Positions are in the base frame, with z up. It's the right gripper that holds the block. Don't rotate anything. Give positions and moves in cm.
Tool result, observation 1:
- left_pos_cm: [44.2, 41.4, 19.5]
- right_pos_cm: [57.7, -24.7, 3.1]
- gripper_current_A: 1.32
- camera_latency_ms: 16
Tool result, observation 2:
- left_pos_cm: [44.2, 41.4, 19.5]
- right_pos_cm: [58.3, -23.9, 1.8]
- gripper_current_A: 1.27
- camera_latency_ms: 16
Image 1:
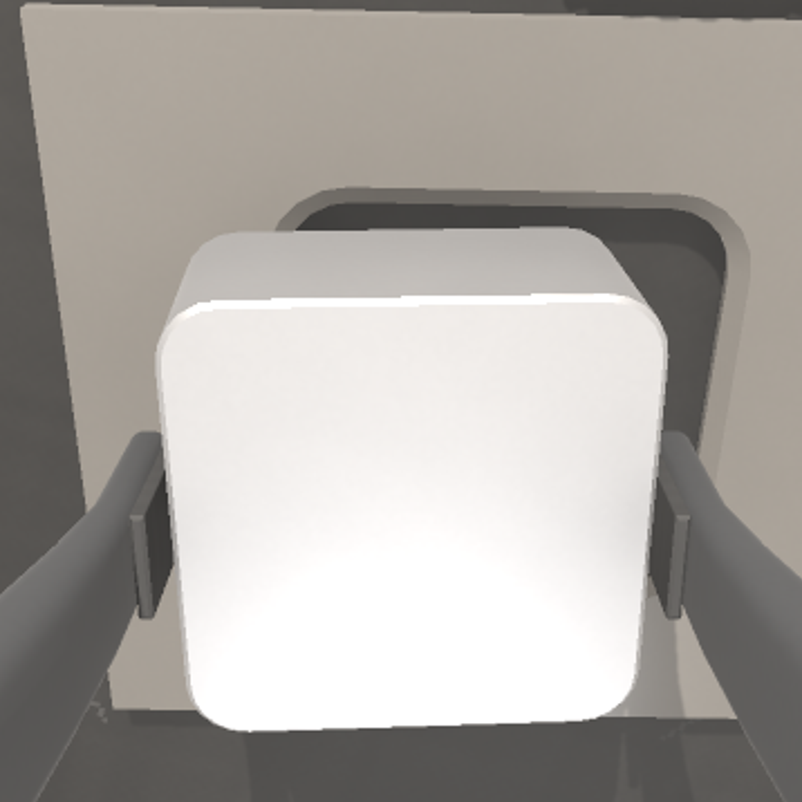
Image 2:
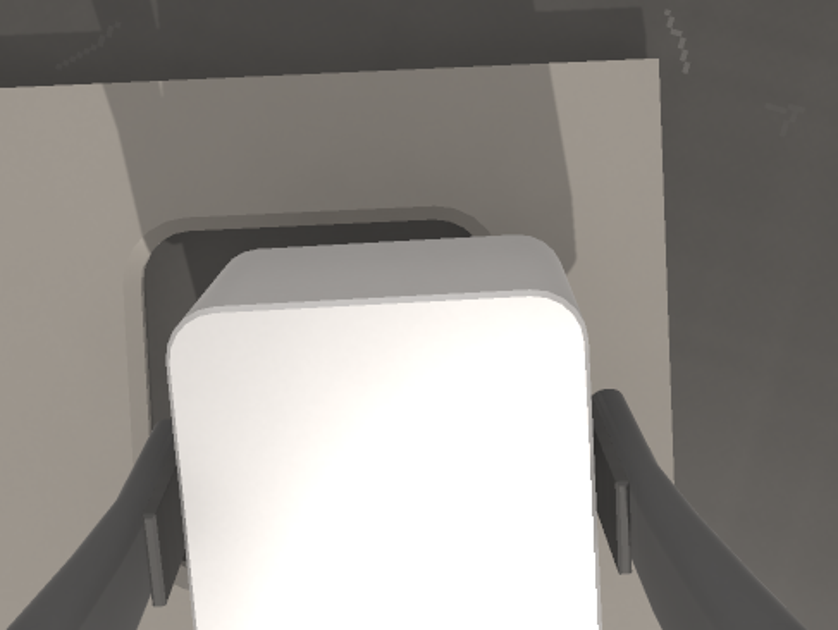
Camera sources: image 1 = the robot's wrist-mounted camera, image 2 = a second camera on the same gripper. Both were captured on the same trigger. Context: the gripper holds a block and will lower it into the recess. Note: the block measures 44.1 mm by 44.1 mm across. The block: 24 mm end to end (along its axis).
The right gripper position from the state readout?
[58.3, -23.9, 1.8]
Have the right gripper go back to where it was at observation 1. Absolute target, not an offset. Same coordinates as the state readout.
[57.7, -24.7, 3.1]
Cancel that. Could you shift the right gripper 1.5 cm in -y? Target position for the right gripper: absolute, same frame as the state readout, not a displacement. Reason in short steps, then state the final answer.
Now at [58.3, -23.9, 1.8]
Move by [0.0, -1.5, 0.0]
x: 58.3 + 0.0 = 58.3
y: -23.9 - 1.5 = -25.4
z: 1.8 + 0.0 = 1.8
Final answer: [58.3, -25.4, 1.8]
